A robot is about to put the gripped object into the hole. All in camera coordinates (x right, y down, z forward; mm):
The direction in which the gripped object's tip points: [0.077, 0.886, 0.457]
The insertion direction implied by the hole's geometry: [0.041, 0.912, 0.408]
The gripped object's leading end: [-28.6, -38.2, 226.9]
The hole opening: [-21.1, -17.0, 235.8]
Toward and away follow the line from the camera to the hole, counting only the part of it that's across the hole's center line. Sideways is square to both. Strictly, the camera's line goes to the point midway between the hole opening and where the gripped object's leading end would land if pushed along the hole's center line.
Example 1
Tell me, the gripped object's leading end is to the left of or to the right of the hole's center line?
Left

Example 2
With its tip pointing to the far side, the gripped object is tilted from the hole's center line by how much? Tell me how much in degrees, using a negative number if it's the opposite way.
3

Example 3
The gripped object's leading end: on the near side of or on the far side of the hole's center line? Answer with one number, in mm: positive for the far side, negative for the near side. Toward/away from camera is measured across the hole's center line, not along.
1

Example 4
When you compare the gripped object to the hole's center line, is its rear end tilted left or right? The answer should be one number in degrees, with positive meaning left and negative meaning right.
2
